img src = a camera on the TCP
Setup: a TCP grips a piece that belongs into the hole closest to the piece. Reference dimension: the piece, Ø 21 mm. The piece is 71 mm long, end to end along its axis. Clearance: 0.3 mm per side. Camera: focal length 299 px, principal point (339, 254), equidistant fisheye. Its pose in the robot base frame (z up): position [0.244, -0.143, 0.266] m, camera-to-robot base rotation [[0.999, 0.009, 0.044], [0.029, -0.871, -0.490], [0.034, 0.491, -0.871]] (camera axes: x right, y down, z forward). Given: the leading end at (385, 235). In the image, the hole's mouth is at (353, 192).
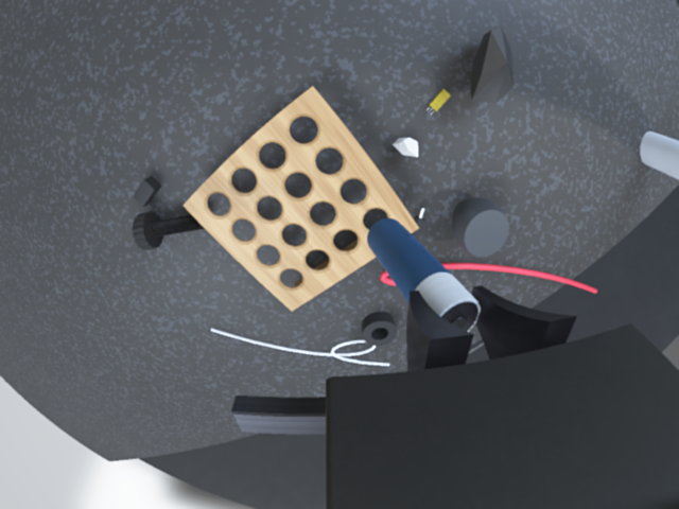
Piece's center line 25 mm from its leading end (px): (405, 259)
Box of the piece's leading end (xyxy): [366, 217, 402, 253]
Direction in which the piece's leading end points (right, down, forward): [-0.25, -0.49, 0.84]
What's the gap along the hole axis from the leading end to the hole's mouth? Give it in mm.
Hard to tell at this size: probably 67 to 92 mm. A closer look would settle it.
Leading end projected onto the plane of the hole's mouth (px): (366, 189)
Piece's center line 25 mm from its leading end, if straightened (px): (394, 259)
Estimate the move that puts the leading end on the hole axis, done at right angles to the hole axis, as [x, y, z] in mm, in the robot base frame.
[-10.2, -2.6, 0.0]
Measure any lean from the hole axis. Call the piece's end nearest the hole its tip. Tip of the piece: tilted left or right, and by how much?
Left by 12°
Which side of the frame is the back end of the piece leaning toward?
Right
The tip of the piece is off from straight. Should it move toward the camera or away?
away
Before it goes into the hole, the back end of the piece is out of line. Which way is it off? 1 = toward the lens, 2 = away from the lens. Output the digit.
2
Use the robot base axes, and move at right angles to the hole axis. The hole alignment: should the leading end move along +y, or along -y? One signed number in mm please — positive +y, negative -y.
-3
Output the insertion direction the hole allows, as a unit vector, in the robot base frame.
[0.00, 0.00, -1.00]
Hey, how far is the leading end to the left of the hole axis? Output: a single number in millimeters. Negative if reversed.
-10
